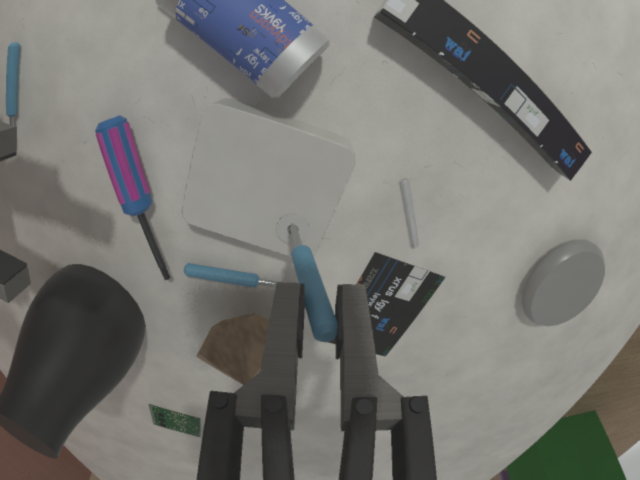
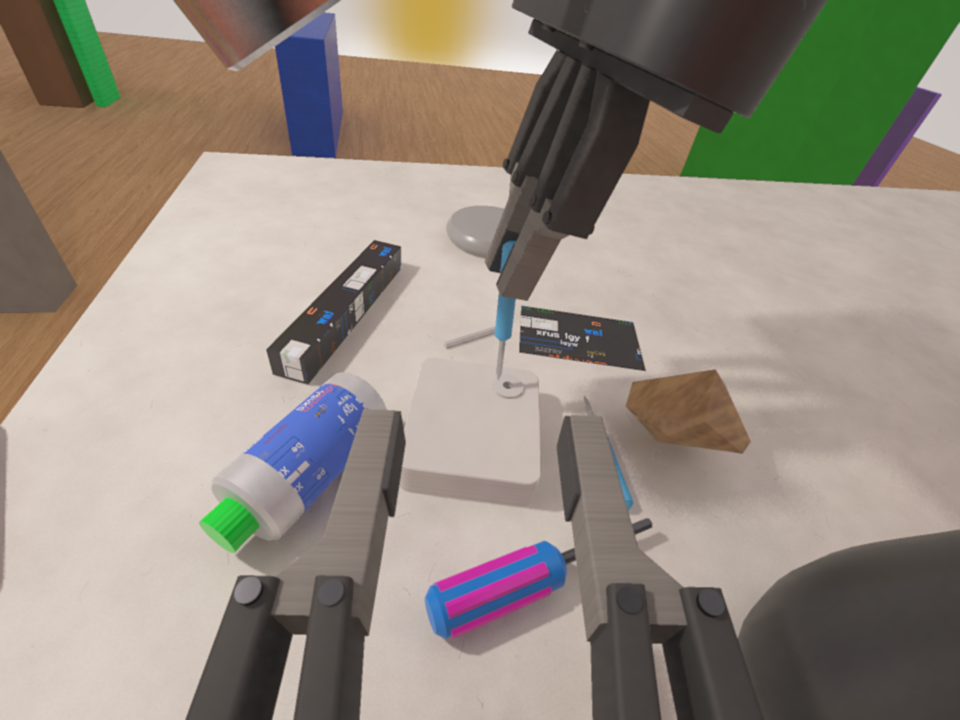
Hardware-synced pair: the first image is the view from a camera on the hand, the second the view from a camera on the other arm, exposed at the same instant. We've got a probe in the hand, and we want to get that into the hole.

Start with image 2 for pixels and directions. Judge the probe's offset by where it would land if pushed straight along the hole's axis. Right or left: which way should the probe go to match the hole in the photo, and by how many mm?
Right, 6 mm
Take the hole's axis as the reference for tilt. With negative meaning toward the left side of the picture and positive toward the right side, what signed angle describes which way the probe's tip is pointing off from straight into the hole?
+4°
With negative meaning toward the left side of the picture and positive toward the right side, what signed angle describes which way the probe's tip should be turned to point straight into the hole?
-4°
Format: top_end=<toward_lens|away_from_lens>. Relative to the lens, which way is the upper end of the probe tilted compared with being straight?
top_end=away_from_lens
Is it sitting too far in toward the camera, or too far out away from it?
Too far in toward the camera
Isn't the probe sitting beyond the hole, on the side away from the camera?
No
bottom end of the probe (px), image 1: (291, 223)
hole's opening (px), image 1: (292, 229)
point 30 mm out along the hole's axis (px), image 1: (287, 263)
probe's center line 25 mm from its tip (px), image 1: (300, 251)
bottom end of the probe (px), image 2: (498, 380)
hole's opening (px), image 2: (508, 385)
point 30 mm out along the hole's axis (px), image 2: (517, 343)
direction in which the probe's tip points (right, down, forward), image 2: [-0.07, 0.87, 0.49]
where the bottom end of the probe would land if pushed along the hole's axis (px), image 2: (497, 386)
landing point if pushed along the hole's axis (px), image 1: (292, 218)
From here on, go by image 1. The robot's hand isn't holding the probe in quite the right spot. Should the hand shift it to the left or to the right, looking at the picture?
It should shift it to the right.
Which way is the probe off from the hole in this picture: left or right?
left
